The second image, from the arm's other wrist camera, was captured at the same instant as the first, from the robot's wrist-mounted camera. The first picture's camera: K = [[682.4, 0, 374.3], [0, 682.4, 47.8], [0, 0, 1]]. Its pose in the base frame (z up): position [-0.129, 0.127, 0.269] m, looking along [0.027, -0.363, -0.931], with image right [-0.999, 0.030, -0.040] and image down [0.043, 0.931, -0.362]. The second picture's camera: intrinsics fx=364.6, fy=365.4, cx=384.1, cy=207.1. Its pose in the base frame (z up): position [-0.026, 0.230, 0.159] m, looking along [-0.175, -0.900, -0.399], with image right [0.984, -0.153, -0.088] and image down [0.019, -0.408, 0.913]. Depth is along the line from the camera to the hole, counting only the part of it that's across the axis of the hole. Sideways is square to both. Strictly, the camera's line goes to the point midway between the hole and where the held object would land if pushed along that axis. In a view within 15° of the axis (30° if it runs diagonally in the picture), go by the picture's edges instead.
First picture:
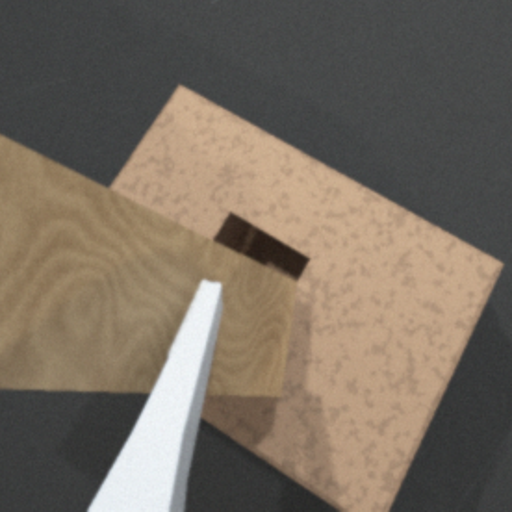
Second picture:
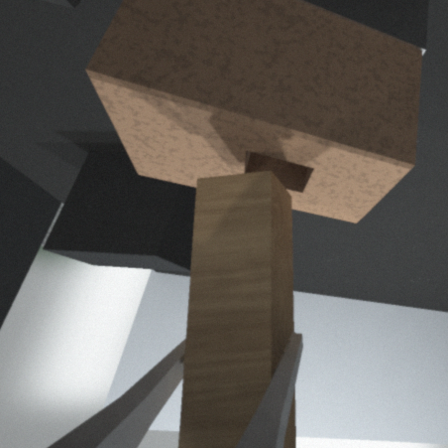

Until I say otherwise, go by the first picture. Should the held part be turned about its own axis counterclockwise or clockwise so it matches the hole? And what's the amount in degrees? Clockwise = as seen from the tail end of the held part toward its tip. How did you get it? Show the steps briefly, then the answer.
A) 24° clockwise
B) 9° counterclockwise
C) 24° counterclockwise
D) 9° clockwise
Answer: Across its tip, its midline runs from (230, 390) to (249, 278)
Matched to the hole, that would run from (211, 383) to (268, 284)
So it's rolled about 24° counterclockwise
Answer: A

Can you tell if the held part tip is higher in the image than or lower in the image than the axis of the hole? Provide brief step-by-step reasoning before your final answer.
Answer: Tip at (240, 332), hole at (244, 278)
Gap along the axis ≈ 12.2 mm
Pushed straight in, it lands at (251, 331)
Its miss has a component of 53.0 px toward the bottom of the picture
Scale that way ≈ 4.47 px/mm
Offset = 53.0 / 4.47 = 11.9 mm
Answer: lower

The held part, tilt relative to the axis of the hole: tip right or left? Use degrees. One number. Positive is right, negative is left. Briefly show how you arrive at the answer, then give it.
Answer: Tip at (240, 332)
50 mm back along its center line: (117, 303)
If it were straight, that would be at (166, 341)
The difference has a component of 56.0 px left
At about 6.42 px/mm, that's 56.0 / 6.42 = 8.7 mm
Its tail end leans asin(8.7 / 50) = 10° that way, so its tip points right
Answer: 10

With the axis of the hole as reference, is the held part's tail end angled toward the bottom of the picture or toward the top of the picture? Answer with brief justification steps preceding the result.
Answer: Tip at (240, 332)
50 mm back along its center line: (117, 303)
If it were straight, that would be at (166, 341)
The difference has a component of 38.0 px toward the top of the picture
At about 7.07 px/mm, that's 38.0 / 7.07 = 5.4 mm
Its tail end leans asin(5.4 / 50) = 6° that way, so its tip points toward the bottom of the picture
Answer: up

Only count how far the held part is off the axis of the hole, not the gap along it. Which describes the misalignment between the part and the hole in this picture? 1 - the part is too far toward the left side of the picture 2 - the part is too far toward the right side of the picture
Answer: 2

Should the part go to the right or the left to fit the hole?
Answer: It should go to the left.
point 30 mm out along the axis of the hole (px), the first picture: (211, 271)
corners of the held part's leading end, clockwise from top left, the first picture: (203, 275), (297, 282), (280, 396), (181, 385)
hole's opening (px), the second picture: (277, 173)
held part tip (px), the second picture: (248, 188)
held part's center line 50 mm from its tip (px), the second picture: (245, 346)
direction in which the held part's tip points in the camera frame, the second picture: [-0.10, -0.94, 0.32]
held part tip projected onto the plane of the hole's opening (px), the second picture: (256, 157)

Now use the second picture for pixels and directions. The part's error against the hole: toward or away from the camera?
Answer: Toward

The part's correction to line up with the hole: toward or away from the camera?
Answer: Away
